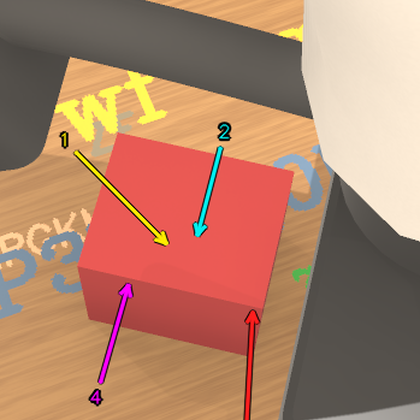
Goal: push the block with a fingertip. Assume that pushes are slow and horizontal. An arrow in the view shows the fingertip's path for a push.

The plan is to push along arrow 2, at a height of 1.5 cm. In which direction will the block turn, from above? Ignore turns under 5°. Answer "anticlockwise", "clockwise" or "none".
none
